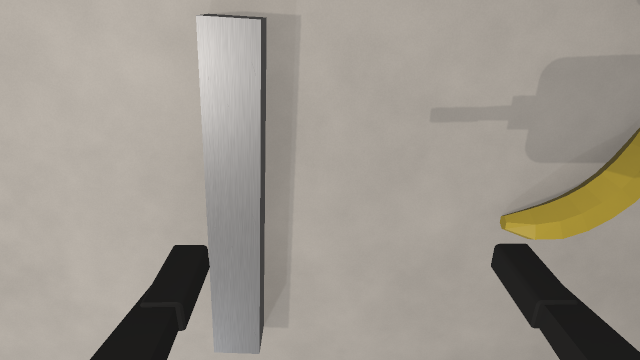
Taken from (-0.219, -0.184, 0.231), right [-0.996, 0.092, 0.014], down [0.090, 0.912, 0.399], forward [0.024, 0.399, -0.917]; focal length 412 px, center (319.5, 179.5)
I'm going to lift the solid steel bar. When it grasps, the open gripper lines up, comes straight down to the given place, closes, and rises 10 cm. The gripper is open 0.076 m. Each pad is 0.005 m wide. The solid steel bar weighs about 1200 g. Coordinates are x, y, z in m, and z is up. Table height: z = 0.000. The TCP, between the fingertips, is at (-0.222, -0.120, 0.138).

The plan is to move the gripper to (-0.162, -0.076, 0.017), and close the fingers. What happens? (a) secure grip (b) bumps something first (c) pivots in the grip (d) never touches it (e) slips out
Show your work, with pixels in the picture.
Open fingertips: (169, 209) and (300, 209)
Their height above the table: 0.017 m
Way in: clear.
The fingers overlap it by 0.008 m from their tips.
Width at the pads: 0.030 m
Once gripped, the pads press on it head-on.
Weight: about 1200 g
Center of mass: (237, 205), 0.001 m horizontally from the middle of where it's gripped
The pads can hold that.
Answer: a
